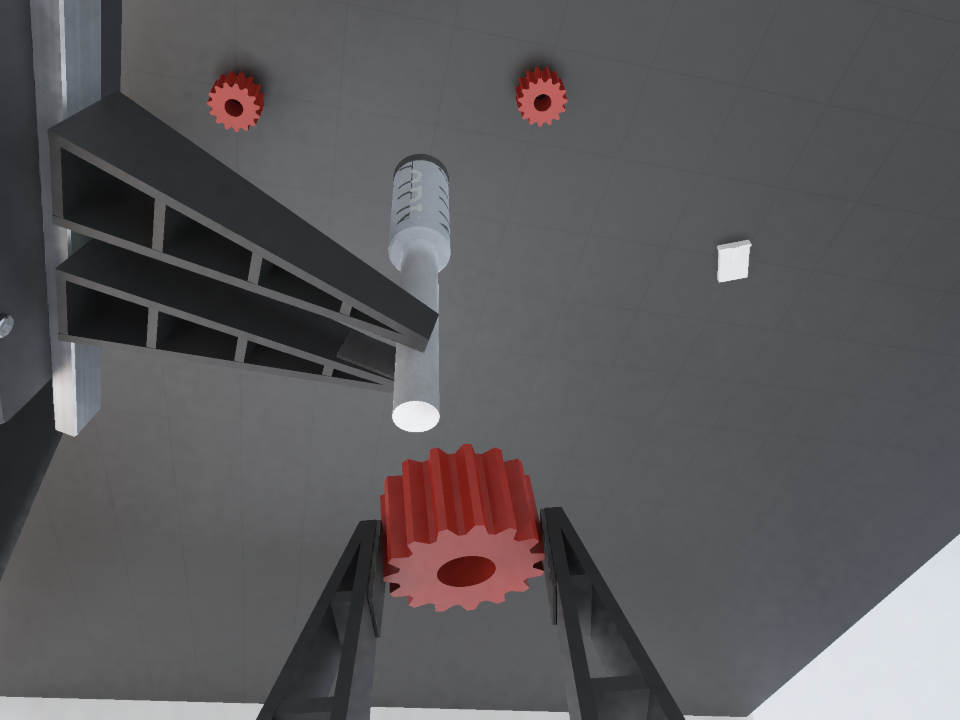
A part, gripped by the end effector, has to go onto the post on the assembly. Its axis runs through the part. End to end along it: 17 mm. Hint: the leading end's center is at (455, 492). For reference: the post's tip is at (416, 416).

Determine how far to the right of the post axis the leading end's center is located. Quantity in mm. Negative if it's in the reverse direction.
8
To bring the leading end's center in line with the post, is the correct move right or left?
Left
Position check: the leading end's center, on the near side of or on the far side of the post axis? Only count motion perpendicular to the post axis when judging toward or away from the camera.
Far side
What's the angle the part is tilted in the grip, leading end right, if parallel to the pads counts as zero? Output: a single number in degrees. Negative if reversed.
-4.8
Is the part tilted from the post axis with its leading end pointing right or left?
Left
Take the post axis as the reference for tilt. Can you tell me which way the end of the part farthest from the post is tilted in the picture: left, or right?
Right
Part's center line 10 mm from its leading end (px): (461, 537)
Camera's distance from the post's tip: 14.6 cm
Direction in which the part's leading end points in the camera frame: [-0.14, -0.70, 0.71]
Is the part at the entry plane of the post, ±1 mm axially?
No
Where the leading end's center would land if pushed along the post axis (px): (454, 427)
